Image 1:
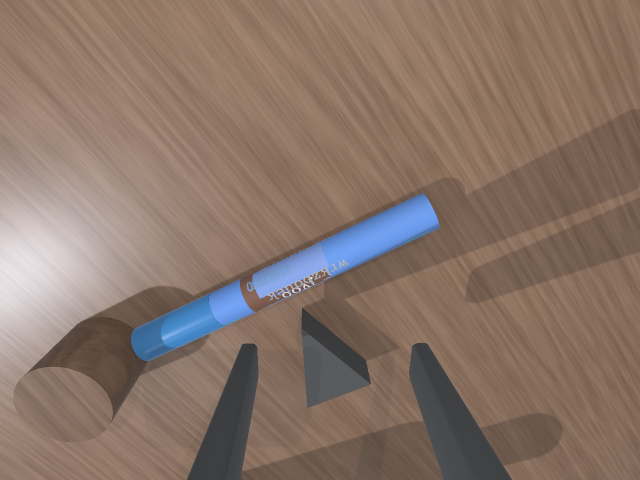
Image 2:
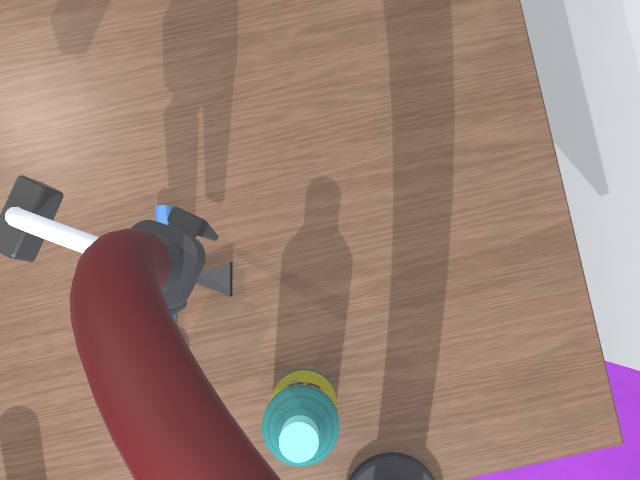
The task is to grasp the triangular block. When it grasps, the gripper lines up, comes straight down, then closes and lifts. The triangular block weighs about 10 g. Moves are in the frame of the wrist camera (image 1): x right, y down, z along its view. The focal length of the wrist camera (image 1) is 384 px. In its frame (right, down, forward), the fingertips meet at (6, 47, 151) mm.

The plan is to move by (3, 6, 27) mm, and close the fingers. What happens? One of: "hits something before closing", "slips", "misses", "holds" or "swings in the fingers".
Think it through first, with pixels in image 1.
Open fingertips: (273, 354) and (402, 353)
Their height above the table: 9 mm
Way in: clear.
The fingers overlap it by 8 mm from their tips.
Width at the pads: 25 mm
Once gripped, the pads press on it about 20° from head-on.
Weight: about 10 g
Center of mass: (326, 362), 5 mm horizontally from the middle of where it's gripped
The pads can hold that.
Answer: holds

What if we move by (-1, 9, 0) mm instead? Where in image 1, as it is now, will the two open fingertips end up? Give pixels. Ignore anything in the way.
(256, 383) and (408, 382)

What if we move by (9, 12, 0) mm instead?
(281, 390) and (433, 389)

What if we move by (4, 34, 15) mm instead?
(272, 427) and (410, 425)
